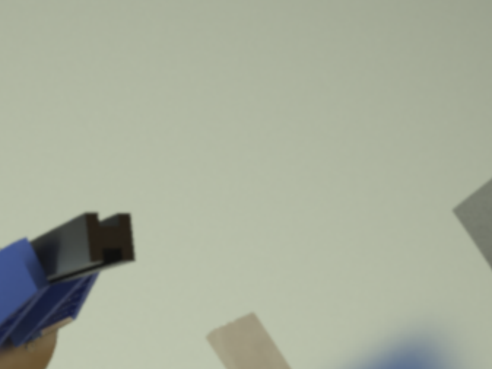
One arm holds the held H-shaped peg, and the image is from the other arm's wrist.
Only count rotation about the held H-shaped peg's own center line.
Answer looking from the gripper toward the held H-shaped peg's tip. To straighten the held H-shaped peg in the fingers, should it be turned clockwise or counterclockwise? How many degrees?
19 degrees clockwise
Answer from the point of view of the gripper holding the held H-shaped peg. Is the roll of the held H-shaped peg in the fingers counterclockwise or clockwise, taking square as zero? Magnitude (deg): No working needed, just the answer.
19 degrees counterclockwise
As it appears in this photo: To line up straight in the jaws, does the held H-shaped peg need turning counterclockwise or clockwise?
counterclockwise
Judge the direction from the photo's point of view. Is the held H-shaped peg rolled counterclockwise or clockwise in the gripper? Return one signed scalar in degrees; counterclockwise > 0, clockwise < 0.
-19
